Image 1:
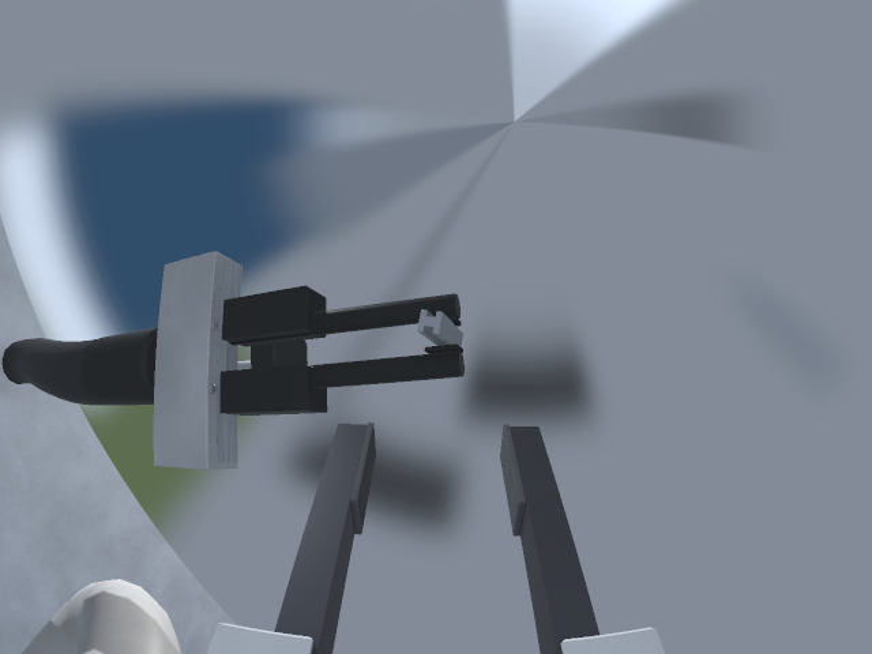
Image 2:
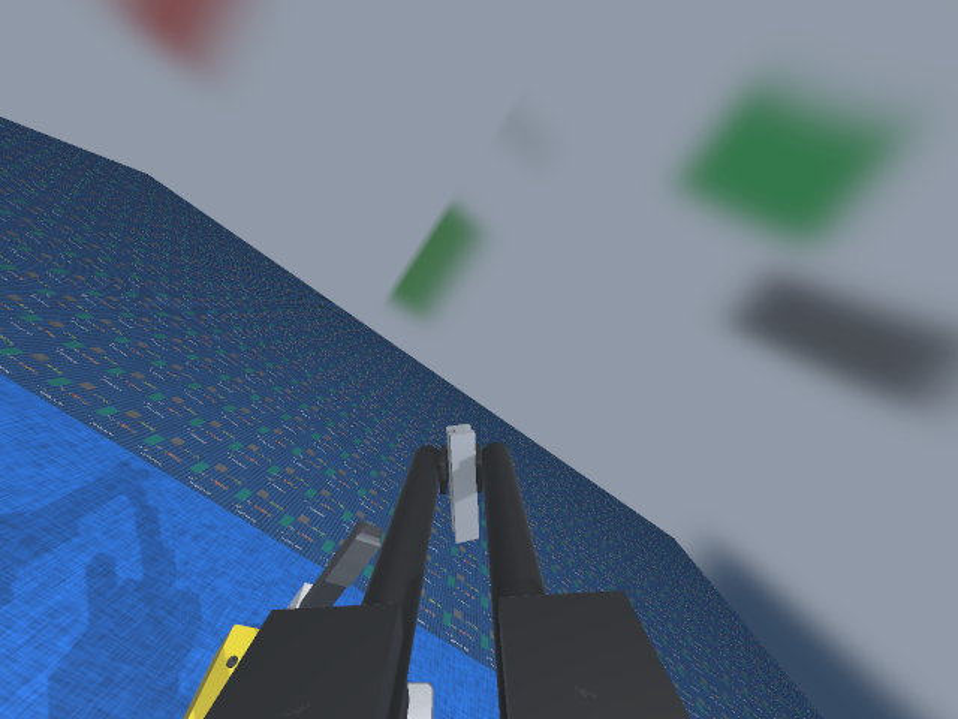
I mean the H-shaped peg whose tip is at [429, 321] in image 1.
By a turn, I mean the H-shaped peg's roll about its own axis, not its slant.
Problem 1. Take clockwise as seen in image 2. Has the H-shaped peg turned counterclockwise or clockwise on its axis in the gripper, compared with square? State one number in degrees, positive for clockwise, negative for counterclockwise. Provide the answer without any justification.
-13.8
